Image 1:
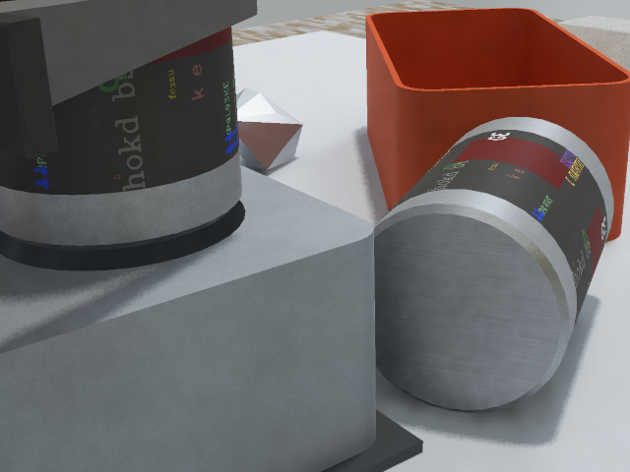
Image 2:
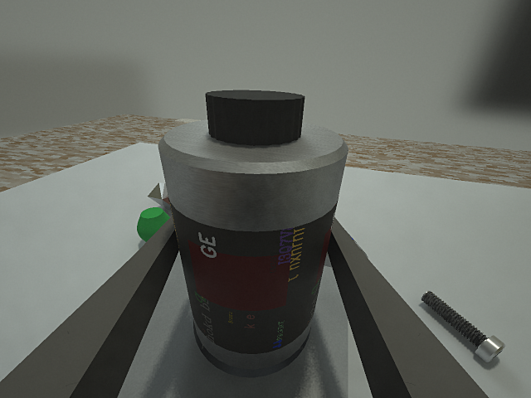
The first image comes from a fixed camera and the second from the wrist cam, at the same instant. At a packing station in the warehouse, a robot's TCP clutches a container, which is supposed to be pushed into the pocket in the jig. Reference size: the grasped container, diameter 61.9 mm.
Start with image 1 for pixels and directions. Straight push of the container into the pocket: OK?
Yes. It's lined up and straight, so push it straight in.
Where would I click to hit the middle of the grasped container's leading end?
(119, 205)
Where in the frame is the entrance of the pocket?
(120, 219)
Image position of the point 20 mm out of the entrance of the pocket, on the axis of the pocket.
(111, 143)
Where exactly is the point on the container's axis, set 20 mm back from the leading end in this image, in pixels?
(110, 128)
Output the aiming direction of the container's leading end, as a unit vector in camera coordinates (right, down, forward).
[0.04, 0.93, 0.38]
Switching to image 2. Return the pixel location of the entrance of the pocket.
(253, 310)
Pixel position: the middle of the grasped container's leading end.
(254, 306)
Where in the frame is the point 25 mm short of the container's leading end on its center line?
(254, 273)
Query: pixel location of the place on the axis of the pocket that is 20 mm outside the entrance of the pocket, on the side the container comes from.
(253, 285)
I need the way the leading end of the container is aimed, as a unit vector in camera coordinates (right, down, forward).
[-0.03, 0.87, 0.49]
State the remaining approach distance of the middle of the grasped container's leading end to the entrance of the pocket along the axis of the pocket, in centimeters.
0.40 cm
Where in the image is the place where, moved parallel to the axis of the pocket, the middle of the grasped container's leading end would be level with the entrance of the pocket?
(254, 310)
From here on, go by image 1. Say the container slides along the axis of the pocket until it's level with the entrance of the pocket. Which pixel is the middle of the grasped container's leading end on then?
(121, 220)
